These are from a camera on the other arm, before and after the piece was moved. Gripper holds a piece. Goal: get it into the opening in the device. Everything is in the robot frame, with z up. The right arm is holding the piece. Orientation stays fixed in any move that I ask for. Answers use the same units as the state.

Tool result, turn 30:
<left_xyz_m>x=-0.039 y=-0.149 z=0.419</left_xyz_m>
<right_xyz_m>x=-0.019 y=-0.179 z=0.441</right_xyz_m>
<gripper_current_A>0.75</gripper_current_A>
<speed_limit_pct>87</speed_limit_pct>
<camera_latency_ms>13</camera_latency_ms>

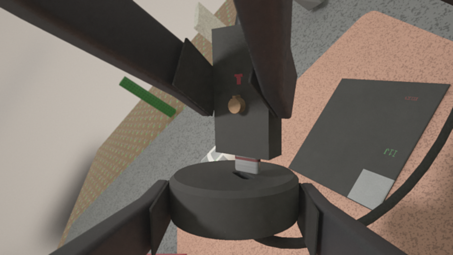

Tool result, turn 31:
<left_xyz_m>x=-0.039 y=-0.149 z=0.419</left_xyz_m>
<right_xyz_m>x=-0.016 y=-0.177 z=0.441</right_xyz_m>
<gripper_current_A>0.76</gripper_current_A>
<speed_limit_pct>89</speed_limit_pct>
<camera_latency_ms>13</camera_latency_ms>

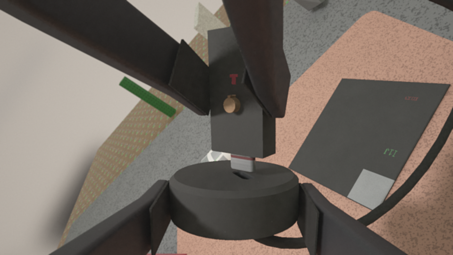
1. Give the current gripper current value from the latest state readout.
0.76 A
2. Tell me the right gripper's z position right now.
0.441 m
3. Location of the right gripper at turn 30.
x=-0.019 y=-0.179 z=0.441
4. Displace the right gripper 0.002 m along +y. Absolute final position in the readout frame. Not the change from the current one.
x=-0.016 y=-0.175 z=0.441
